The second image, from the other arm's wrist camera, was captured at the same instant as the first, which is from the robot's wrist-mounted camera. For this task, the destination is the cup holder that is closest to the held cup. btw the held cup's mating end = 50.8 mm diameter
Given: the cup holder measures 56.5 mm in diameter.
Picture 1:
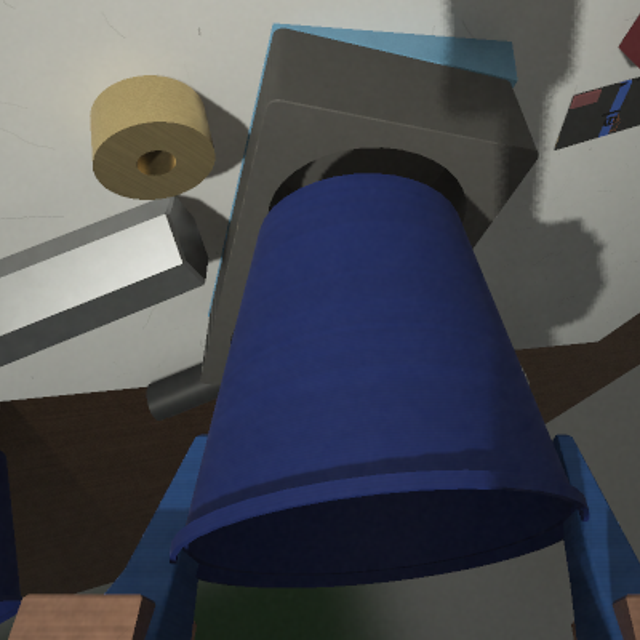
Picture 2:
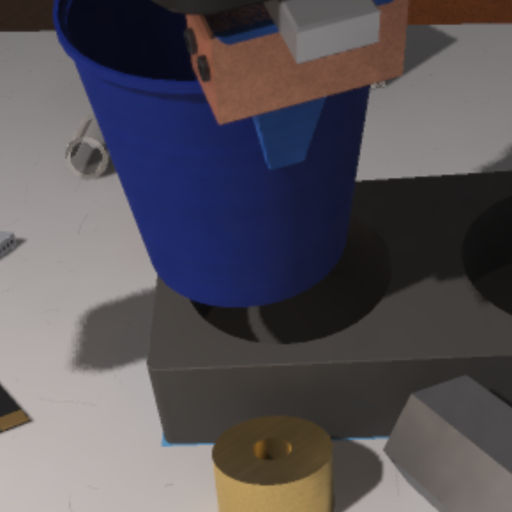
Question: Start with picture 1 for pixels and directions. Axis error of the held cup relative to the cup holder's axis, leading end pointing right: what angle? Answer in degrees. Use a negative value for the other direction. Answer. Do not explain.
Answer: 0

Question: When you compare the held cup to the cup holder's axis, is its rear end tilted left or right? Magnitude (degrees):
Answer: 0°

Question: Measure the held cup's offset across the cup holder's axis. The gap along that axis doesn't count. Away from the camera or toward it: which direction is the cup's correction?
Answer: Away from the camera.

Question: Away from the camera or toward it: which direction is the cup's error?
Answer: Toward the camera.
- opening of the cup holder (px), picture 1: [368, 218]
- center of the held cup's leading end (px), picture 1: [361, 242]
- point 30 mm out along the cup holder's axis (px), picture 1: [376, 312]
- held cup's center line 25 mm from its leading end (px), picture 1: [368, 334]
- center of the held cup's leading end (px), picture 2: [247, 238]
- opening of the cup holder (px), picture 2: [287, 269]
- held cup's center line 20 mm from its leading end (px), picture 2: [240, 172]
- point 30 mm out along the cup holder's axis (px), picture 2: [280, 176]
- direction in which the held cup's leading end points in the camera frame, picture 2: [0.11, 0.58, 0.81]
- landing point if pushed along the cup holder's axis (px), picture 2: [252, 286]
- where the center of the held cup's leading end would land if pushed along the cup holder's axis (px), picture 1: [357, 194]

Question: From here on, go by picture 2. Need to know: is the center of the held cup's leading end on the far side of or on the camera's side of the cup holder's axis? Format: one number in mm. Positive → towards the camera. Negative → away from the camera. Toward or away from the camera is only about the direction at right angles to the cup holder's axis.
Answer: 5.2
